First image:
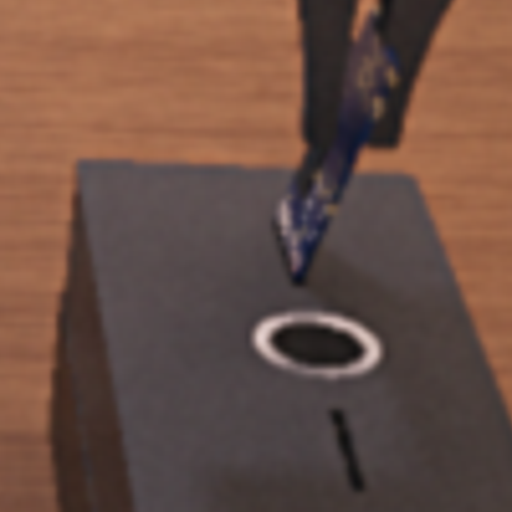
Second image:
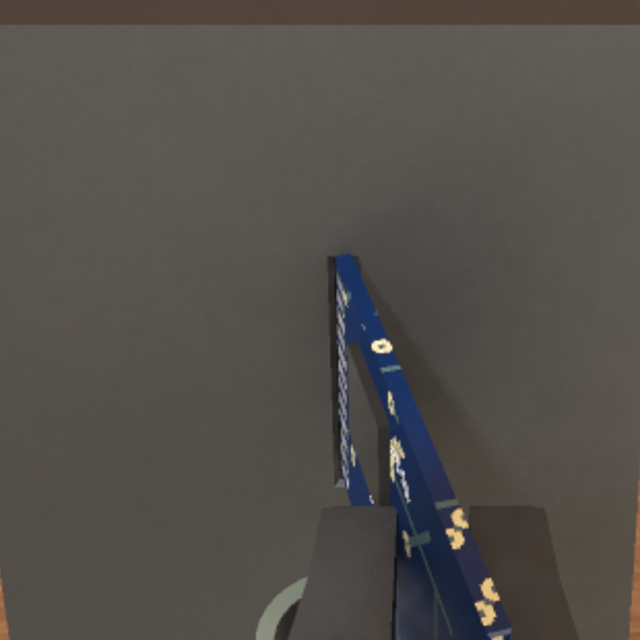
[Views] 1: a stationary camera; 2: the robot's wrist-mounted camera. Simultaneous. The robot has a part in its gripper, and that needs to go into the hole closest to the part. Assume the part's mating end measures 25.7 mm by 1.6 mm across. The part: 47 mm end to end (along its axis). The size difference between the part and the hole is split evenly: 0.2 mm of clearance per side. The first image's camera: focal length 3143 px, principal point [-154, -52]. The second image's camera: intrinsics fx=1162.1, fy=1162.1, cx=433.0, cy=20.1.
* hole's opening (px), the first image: [289, 253]
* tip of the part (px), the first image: [289, 247]
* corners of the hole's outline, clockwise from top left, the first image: [275, 221], [285, 221], [305, 286], [294, 285]
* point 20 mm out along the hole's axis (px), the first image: [301, 157]
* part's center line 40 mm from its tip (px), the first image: [371, 66]
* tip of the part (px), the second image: [346, 366]
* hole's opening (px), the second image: [346, 375]
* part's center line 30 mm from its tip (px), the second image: [426, 593]
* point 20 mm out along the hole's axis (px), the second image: [329, 517]
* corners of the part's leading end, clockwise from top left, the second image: [334, 254], [351, 252], [356, 469], [341, 472]
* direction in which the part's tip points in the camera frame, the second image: [-0.28, -0.31, 0.91]
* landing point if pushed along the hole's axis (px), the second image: [346, 363]
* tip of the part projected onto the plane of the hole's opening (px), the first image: [288, 249]
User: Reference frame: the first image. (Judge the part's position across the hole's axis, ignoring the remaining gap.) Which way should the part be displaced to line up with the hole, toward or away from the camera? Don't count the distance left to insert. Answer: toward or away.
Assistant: toward
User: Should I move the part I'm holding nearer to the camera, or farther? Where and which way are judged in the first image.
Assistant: I should move it nearer.
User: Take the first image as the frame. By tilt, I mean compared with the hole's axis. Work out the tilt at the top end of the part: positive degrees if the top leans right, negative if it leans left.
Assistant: +15.9°
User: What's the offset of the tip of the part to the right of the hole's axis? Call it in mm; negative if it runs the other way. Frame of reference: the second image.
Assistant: -0.2
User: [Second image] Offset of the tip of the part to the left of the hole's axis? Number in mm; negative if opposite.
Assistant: 0.2
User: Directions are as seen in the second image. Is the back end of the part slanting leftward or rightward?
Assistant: It slants rightward.
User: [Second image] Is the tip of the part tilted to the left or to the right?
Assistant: The tip is tilted to the left.
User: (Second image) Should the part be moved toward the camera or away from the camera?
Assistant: away from the camera
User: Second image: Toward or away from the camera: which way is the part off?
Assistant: Toward the camera
